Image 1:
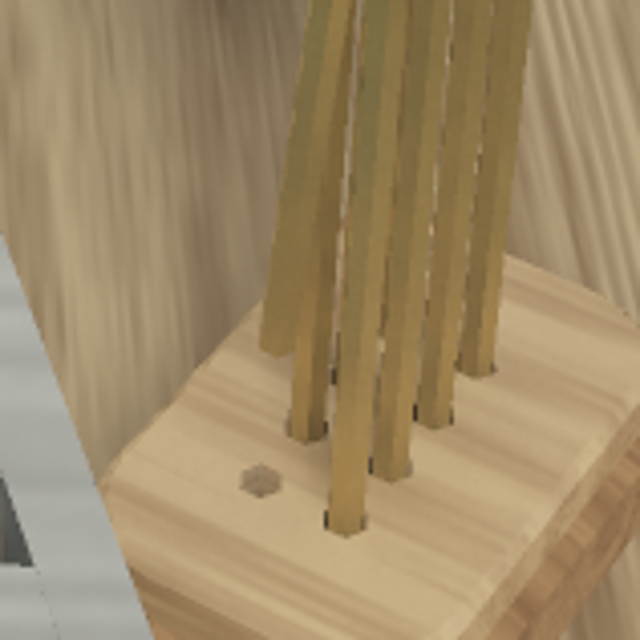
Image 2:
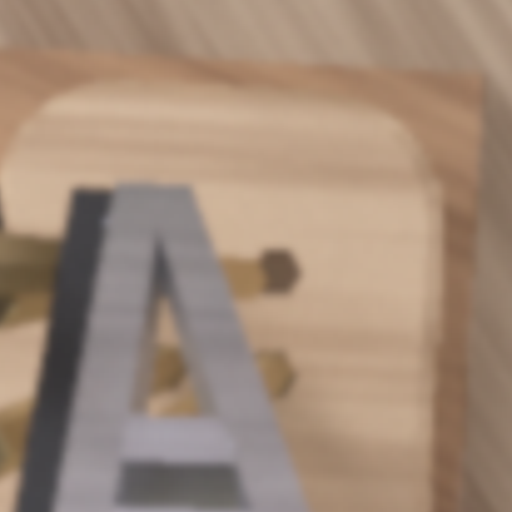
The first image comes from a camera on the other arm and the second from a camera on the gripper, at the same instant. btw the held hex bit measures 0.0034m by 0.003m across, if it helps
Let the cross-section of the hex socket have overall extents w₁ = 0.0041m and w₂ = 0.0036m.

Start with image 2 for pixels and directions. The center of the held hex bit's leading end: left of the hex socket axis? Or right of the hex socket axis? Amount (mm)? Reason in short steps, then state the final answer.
Tip at (243, 280), hex socket at (276, 272)
Gap along the axis ≈ 16.1 mm
Pushed straight in, it lands at (268, 272)
Its miss has a component of 7.9 px left
Scale that way ≈ 13.03 px/mm
Offset = 7.9 / 13.03 = 0.6 mm
Final answer: 0.6 mm left
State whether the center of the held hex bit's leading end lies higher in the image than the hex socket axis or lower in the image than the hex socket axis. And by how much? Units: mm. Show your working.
Tip at (243, 280), hex socket at (276, 272)
Gap along the axis ≈ 16.1 mm
Pushed straight in, it lands at (268, 272)
Its miss has a component of 0.2 px down in the image
Scale that way ≈ 13.08 px/mm
Offset = 0.2 / 13.08 = 0.0 mm
Final answer: 0.0 mm
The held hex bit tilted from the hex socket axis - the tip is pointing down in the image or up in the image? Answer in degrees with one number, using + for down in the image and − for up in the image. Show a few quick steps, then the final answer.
Tip at (243, 280)
50 mm back along its center line: (31, 265)
If it were straight, that would be at (121, 316)
The difference has a component of 50.2 px up in the image
At about 20.22 px/mm, that's 50.2 / 20.22 = 2.5 mm
Its rear end leans asin(2.5 / 50) = 3° that way, so its tip points down in the image
Final answer: 3
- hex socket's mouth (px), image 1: (260, 481)
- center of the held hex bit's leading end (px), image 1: (276, 344)
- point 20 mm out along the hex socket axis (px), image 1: (271, 307)
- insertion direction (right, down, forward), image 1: [-0.02, 0.83, 0.56]
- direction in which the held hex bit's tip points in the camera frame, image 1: [-0.08, 0.77, 0.63]
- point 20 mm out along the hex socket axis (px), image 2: (245, 281)
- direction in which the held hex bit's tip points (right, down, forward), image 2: [0.13, 0.04, 0.99]
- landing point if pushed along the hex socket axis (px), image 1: (267, 483)
